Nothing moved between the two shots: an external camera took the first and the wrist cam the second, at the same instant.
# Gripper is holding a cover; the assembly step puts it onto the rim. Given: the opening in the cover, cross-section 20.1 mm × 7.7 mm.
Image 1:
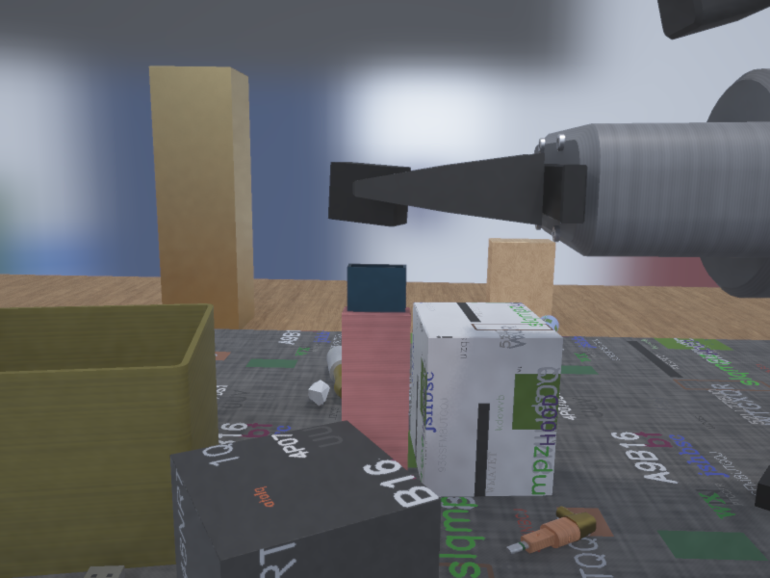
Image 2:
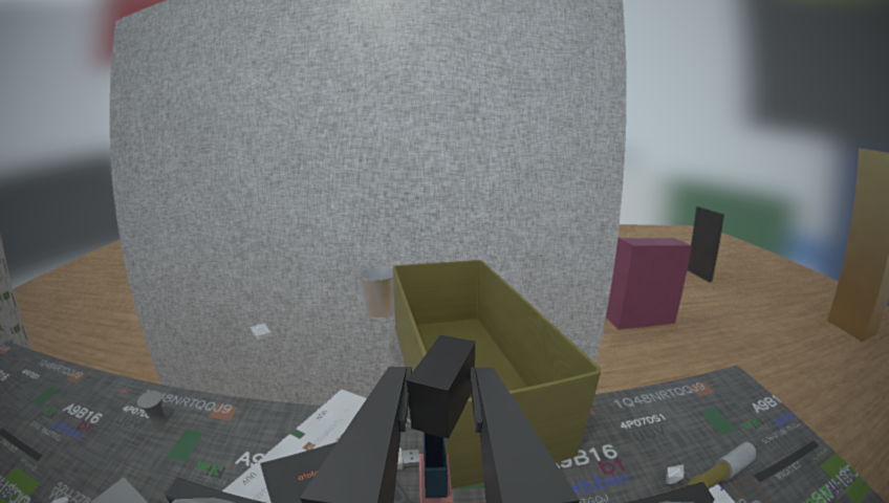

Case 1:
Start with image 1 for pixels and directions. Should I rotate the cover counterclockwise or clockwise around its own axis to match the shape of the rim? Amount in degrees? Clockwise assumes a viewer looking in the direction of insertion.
counterclockwise, 24°
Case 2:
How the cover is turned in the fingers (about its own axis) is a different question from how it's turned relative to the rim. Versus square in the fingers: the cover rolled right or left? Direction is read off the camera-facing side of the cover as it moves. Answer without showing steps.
left
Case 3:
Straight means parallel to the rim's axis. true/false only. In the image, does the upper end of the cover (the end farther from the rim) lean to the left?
false
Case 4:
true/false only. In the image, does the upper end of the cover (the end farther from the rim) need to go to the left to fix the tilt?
true
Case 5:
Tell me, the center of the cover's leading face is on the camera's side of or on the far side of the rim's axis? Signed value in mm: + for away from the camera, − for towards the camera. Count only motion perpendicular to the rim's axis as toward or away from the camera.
+3.5
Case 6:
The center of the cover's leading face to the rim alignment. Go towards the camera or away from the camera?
towards
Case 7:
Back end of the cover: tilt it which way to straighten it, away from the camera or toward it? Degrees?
Away from the camera, 2°
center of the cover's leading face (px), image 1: x=367, y=221
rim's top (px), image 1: x=377, y=265
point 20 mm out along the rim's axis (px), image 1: x=377, y=205
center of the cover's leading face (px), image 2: x=444, y=408
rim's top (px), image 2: x=434, y=448
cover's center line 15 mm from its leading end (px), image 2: x=443, y=370
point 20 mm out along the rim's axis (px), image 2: x=434, y=401
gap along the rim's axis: 14.3 mm
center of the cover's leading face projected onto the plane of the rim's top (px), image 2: x=444, y=440
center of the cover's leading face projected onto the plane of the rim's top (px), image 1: x=367, y=263
